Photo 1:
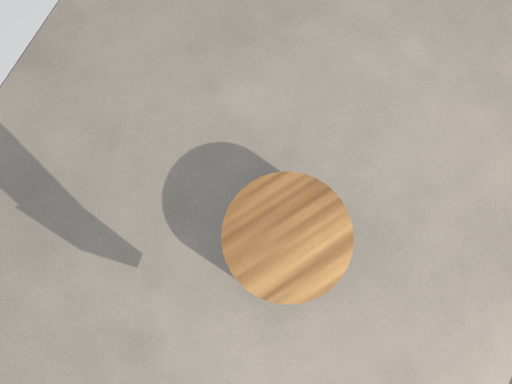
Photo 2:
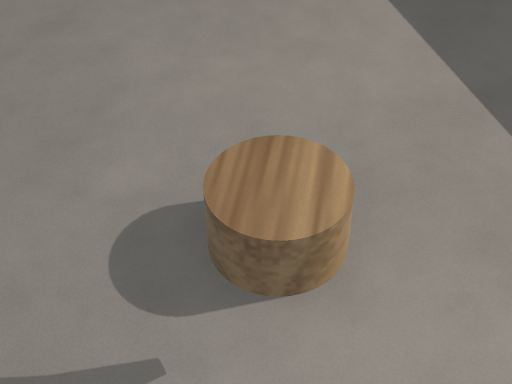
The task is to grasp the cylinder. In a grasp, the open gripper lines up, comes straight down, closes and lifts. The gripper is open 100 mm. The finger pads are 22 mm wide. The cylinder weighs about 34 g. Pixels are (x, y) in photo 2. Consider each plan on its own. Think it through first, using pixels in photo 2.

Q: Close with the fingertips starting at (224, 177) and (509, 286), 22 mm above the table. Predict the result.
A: Way in: a finger hits the cylinder at (205, 183).
Answer: A finger hits the cylinder on the way in.

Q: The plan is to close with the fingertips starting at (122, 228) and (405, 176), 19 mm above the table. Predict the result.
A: Way in: clear.
The fingers overlap it by 9 mm from their tips.
Width at the pads: 49 mm
Once gripped, the pads press on it head-on.
Weight: about 34 g
Center of mass: (278, 213), 1 mm horizontally from the middle of where it's gripped
The pads can hold that.
Answer: It's held firmly, and lifts cleanly.

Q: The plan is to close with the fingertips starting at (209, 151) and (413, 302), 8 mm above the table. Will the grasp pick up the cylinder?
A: Way in: clear.
The fingers overlap it by 20 mm from their tips.
Width at the pads: 50 mm
Once gripped, the pads press on it head-on.
Weight: about 34 g
Center of mass: (278, 213), 8 mm horizontally from the middle of where it's gripped
The pads can hold that.
Answer: Yes

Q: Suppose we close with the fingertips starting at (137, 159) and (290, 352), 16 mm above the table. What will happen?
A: Way in: clear.
The fingers overlap it by 13 mm from their tips.
They only catch its edge, so the first finger pushes it aside.
Answer: A finger catches its edge, and pushes it aside.

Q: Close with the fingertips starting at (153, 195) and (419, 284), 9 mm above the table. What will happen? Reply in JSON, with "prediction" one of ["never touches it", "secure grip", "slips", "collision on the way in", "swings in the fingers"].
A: Way in: clear.
The fingers overlap it by 19 mm from their tips.
Width at the pads: 50 mm
Once gripped, the pads press on it head-on.
Weight: about 34 g
Center of mass: (278, 213), 6 mm horizontally from the middle of where it's gripped
The pads can hold that.
Answer: {"prediction": "secure grip"}

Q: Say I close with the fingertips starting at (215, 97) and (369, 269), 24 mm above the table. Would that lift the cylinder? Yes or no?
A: Way in: clear.
The fingers overlap it by 4 mm from their tips.
Width at the pads: 50 mm
Once gripped, the pads press on it head-on.
Weight: about 34 g
Center of mass: (278, 213), 6 mm horizontally from the middle of where it's gripped
The pads can hold that.
Answer: Yes

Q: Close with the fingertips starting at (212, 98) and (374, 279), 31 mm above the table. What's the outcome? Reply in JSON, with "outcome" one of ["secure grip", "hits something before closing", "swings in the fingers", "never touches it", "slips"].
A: Way in: clear.
Between the pads: nothing. They close 2 mm short of it.
Answer: {"outcome": "never touches it"}

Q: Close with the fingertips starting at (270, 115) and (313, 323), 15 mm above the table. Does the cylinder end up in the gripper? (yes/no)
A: Way in: clear.
The fingers overlap it by 13 mm from their tips.
Width at the pads: 49 mm
Once gripped, the pads press on it head-on.
Weight: about 34 g
Center of mass: (278, 213), 4 mm horizontally from the middle of where it's gripped
The pads can hold that.
Answer: yes
